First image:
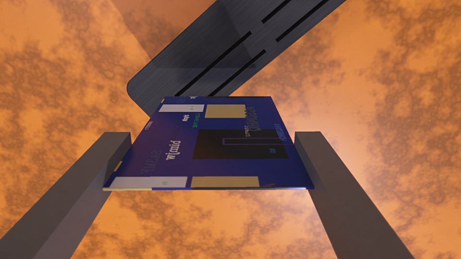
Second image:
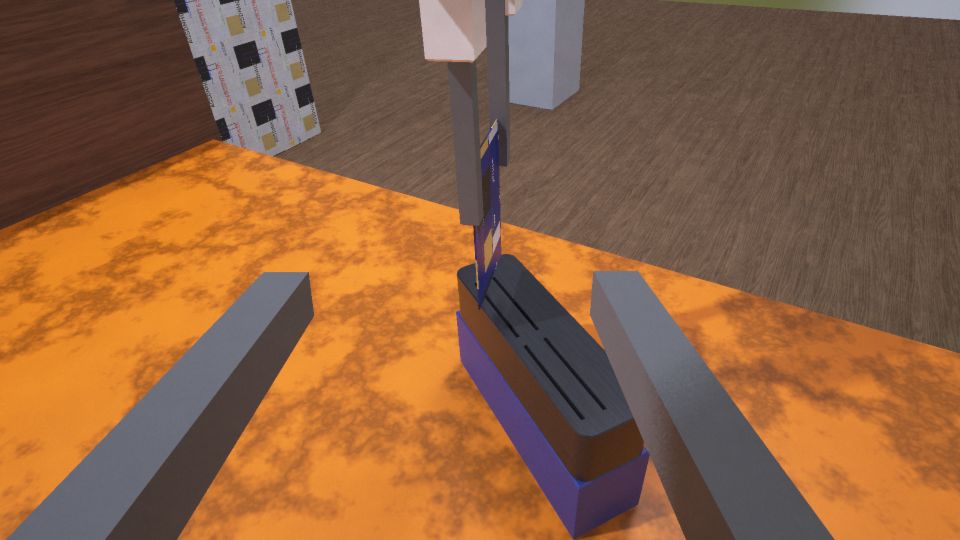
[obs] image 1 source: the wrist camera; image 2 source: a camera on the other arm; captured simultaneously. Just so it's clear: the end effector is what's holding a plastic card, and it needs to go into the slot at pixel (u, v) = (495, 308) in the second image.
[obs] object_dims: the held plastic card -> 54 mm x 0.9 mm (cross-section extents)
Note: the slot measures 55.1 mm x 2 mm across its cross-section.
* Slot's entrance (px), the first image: (226, 82)
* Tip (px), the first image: (218, 97)
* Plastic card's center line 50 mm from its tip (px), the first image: (214, 134)
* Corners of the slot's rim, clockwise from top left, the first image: (189, 111), (263, 49), (265, 52), (191, 113)
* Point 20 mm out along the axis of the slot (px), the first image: (226, 92)
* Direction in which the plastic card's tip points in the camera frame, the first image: [-0.01, -0.37, 0.93]
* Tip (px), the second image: (490, 280)
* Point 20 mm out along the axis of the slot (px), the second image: (494, 281)
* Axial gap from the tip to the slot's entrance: 17.4 mm
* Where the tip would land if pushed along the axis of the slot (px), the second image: (491, 303)
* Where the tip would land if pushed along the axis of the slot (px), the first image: (218, 88)
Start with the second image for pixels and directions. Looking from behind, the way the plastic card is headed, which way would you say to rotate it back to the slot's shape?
Counterclockwise.
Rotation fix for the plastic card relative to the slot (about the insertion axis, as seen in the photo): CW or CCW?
CCW
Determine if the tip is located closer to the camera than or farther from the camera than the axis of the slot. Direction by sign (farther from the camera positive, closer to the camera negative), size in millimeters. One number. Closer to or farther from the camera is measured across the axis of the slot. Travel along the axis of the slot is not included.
4.9
